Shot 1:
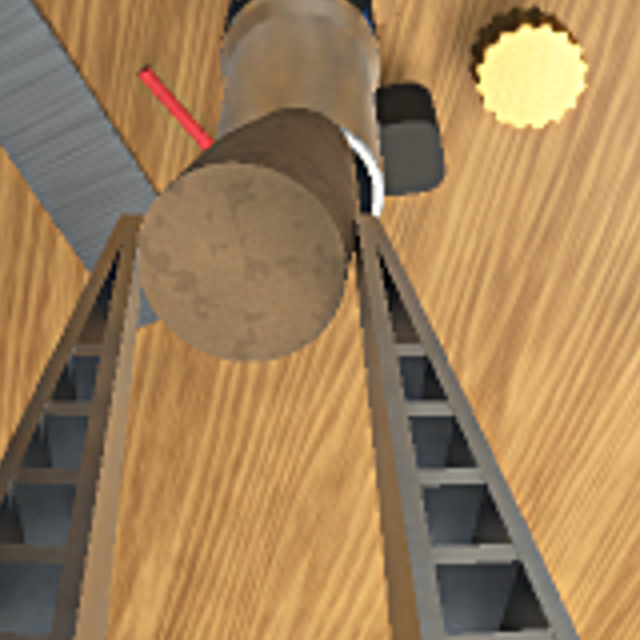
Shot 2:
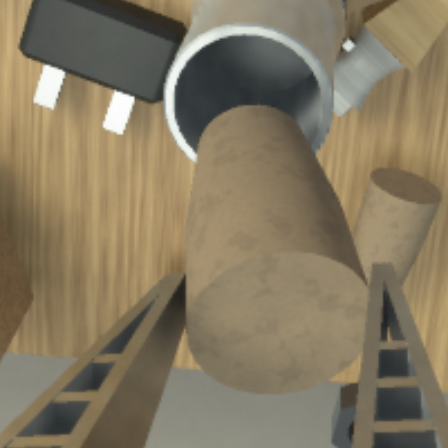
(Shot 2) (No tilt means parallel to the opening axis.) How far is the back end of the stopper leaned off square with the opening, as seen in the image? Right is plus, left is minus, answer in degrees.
12°
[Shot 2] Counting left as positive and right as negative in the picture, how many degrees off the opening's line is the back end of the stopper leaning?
-12°
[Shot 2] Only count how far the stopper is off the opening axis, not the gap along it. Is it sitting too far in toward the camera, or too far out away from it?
Too far out away from it
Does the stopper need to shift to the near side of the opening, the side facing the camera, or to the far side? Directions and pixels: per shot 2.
near
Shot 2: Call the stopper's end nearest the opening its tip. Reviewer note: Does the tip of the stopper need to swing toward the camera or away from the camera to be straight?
The tip needs to swing 9° away from the camera.
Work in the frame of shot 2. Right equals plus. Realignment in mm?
-2.1 mm
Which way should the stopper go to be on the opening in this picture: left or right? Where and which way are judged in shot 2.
left
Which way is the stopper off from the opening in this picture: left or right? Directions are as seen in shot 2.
right
